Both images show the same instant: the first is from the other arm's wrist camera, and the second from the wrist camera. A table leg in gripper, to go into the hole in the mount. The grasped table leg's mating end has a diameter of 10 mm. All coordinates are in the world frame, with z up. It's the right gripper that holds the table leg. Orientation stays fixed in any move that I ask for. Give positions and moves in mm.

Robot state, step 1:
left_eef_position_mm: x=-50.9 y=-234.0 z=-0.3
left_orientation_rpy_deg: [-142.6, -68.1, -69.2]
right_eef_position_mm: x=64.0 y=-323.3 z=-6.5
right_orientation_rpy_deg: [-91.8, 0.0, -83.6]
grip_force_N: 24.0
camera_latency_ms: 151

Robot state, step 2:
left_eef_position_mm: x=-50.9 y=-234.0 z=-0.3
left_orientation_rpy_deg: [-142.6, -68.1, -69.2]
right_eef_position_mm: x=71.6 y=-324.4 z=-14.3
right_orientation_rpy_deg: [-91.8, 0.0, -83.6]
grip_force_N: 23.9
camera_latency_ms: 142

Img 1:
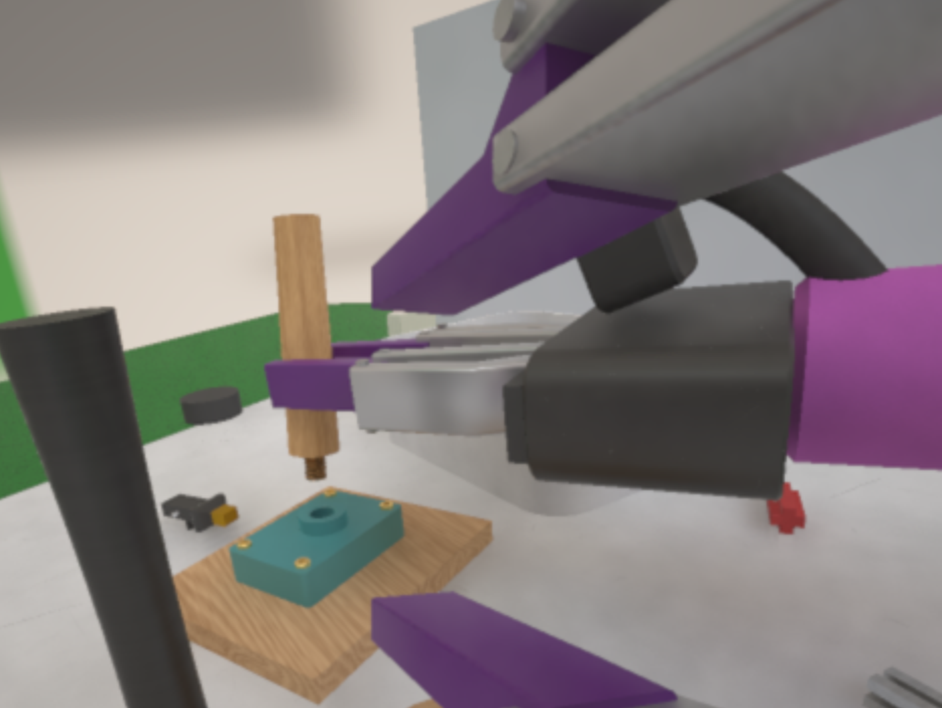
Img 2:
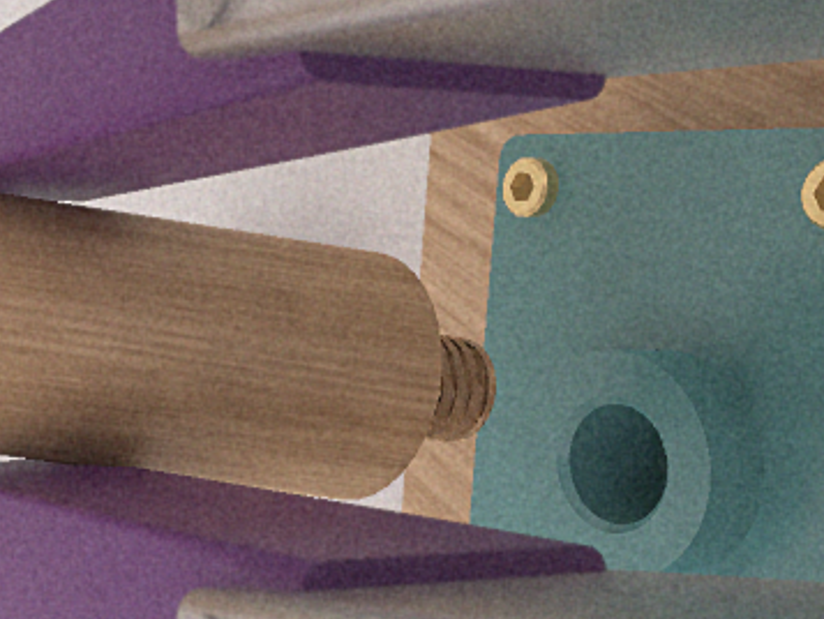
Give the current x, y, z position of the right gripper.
x=71.6 y=-324.4 z=-14.3
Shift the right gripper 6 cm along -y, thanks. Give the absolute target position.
x=71.6 y=-384.4 z=-14.3
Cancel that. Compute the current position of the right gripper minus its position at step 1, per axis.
x=7.6 y=-1.1 z=-7.8
